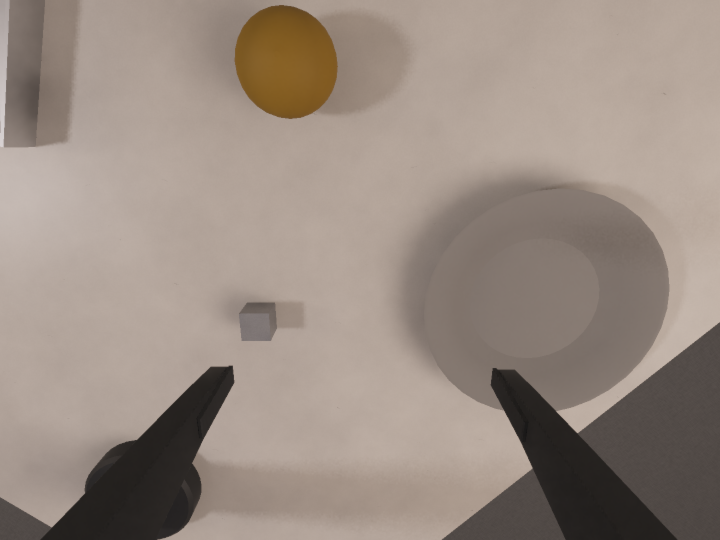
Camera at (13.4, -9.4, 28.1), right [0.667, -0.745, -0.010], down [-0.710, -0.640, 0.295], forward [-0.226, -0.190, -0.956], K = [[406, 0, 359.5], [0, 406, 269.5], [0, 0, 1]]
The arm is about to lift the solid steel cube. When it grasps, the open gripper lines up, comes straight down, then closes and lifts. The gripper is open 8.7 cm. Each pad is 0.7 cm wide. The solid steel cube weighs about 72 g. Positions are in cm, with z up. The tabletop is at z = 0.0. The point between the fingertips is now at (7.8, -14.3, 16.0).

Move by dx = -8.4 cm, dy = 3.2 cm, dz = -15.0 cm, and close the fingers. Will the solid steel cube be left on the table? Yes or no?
No

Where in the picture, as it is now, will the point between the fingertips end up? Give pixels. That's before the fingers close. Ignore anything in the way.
(253, 312)

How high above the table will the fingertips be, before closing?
1.0 cm

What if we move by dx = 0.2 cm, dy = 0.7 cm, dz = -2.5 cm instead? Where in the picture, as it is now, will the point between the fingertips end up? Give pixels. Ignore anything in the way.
(351, 327)

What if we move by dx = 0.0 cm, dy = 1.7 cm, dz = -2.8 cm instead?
(330, 311)
